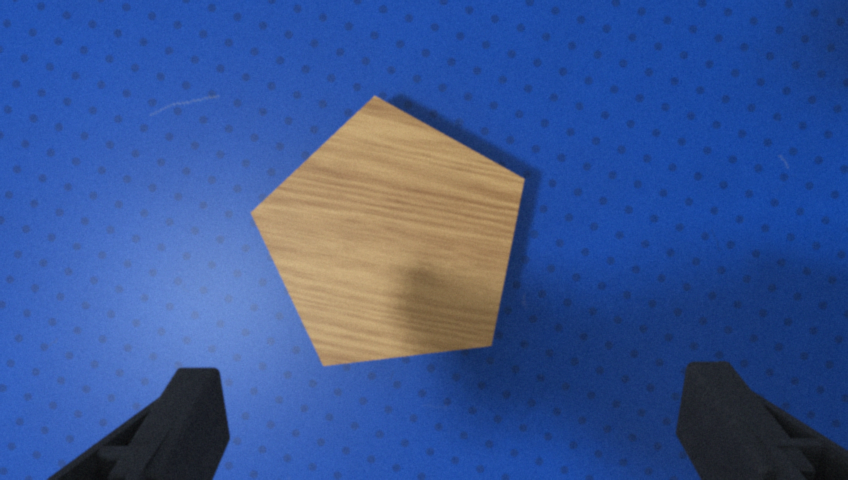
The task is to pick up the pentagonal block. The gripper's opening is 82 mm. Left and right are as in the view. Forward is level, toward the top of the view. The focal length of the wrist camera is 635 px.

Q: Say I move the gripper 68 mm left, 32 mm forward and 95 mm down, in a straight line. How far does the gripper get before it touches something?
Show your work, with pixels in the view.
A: Path of the gripper's tip: [452, 401] to [234, 223]
Height above the table: 98 mm to 3 mm
After 100 mm, a finger hits the pentagonal block at [396, 262].
Answer: About 100 mm

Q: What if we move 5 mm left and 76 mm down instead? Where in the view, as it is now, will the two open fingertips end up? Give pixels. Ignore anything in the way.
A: [290, 330] and [563, 327]

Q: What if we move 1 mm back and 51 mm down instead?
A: [288, 349] and [602, 345]
